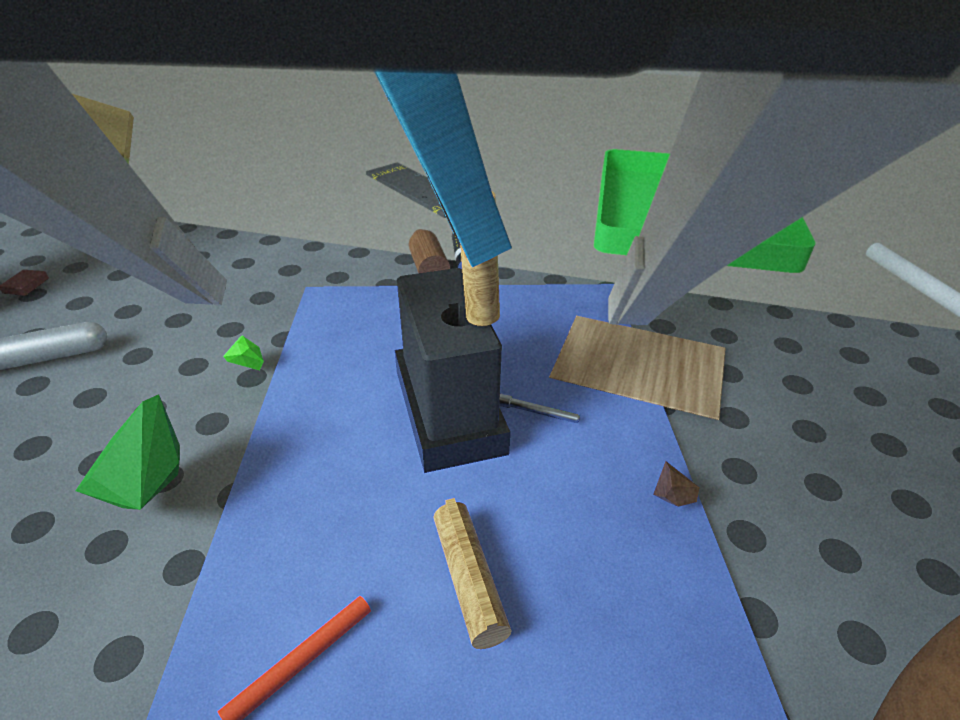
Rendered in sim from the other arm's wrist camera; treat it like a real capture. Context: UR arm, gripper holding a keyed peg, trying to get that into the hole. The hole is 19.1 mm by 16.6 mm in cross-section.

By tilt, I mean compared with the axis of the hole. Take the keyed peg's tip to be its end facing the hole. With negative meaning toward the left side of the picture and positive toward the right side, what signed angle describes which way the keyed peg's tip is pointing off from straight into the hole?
+4°

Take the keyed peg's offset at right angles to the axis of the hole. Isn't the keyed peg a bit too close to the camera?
Yes

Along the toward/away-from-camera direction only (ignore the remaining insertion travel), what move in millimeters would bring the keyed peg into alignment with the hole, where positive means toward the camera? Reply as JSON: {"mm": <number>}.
{"mm": -3.9}

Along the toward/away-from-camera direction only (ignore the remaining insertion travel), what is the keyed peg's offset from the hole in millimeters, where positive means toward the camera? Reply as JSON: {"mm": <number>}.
{"mm": 3.9}

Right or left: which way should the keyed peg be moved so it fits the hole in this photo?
left

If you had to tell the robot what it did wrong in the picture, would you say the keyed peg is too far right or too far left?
I'd say it's too far right.

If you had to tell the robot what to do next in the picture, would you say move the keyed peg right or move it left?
I'd say move it left.
